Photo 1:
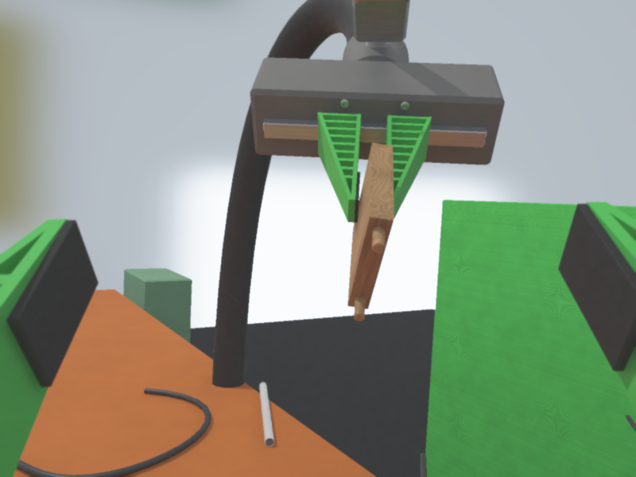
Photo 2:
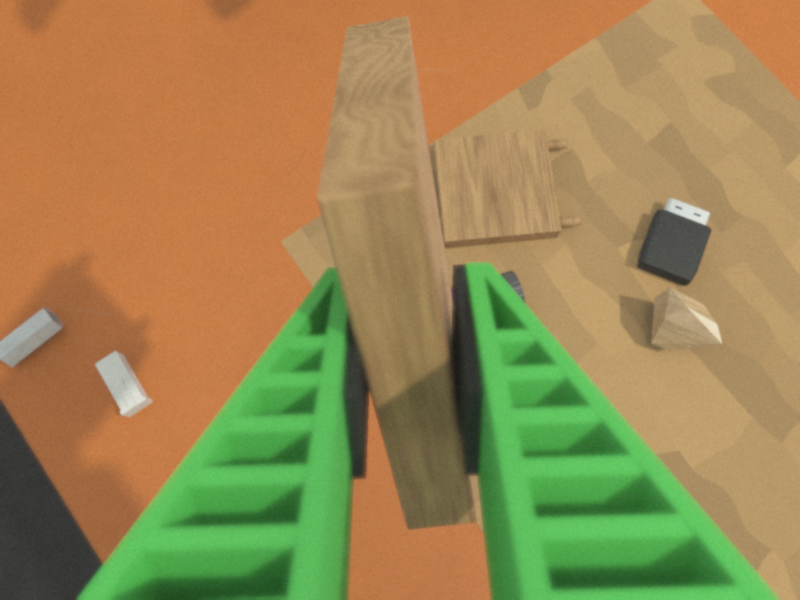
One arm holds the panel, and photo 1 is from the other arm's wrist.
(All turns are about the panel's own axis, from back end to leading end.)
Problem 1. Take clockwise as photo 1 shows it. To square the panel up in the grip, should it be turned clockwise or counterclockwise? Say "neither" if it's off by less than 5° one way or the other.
counterclockwise
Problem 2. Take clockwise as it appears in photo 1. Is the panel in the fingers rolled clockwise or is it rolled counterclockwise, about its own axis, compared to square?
clockwise
